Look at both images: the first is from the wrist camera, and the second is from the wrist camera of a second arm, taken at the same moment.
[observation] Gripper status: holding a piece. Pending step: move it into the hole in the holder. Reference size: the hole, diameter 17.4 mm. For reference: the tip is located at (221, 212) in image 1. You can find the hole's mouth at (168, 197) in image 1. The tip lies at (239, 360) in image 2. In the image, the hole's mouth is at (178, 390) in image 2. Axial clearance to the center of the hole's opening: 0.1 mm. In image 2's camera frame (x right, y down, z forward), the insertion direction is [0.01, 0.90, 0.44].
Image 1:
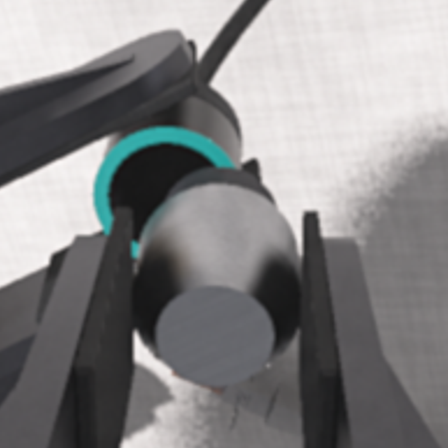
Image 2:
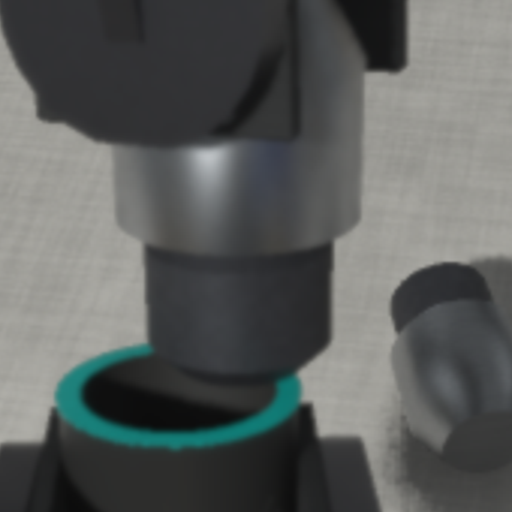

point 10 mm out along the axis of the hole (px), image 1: (163, 228)
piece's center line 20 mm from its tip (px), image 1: (217, 278)
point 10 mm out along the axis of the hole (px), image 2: (175, 283)
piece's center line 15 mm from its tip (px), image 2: (238, 201)
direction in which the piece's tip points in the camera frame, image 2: [0.01, 0.90, 0.44]
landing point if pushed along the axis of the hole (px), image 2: (239, 361)
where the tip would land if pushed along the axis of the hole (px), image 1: (221, 212)
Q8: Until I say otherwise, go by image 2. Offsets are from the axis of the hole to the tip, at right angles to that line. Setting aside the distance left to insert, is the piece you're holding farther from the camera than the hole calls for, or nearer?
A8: Farther
